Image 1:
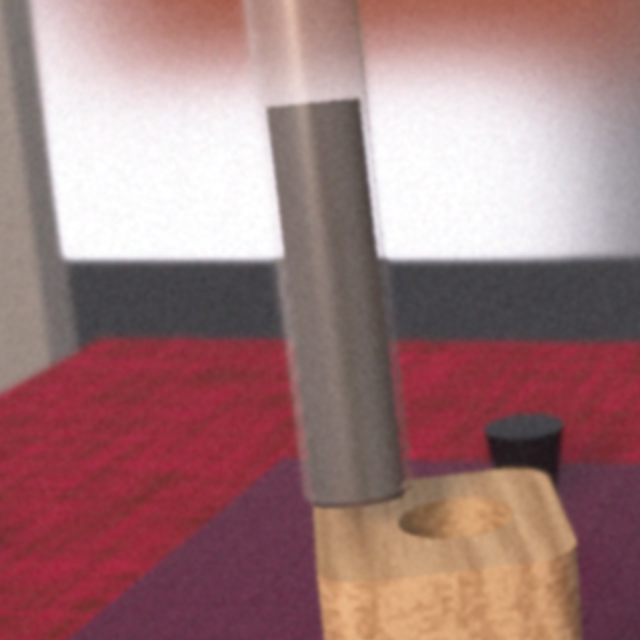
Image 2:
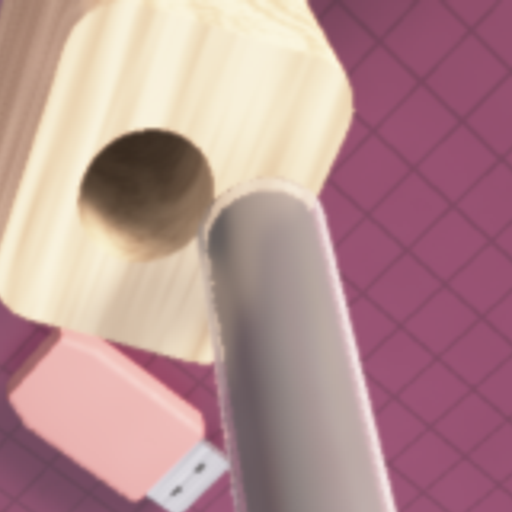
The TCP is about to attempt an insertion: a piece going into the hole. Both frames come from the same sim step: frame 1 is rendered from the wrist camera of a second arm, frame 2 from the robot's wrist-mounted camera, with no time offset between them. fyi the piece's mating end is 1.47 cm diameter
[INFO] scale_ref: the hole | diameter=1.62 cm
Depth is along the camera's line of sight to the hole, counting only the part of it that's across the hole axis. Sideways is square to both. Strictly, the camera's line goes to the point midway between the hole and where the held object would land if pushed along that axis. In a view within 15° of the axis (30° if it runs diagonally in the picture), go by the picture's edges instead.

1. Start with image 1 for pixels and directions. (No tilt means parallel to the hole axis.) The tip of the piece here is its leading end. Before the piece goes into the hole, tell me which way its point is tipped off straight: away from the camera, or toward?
Toward
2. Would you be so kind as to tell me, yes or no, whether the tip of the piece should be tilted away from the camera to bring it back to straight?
Yes
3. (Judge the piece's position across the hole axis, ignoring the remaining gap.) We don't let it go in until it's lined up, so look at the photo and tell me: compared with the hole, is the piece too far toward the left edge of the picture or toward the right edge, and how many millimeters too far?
Toward the left edge, 12.8 mm
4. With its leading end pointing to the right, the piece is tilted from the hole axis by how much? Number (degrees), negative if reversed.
1
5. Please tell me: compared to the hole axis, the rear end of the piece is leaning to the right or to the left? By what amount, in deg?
1° left
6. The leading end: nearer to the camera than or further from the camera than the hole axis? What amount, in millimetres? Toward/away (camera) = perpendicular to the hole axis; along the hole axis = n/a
2.2 mm nearer
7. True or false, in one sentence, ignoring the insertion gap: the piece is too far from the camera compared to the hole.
False, it is not too far from the camera.
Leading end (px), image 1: (359, 497)
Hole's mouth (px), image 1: (455, 517)
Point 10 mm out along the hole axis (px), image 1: (450, 449)
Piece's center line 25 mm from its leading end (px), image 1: (338, 317)
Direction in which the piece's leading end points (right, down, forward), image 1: [0.10, 0.99, 0.12]
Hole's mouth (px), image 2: (145, 197)
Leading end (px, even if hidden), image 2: (259, 230)
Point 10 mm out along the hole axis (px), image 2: (154, 232)
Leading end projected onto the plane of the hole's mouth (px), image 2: (253, 212)
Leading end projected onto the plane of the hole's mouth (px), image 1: (363, 532)
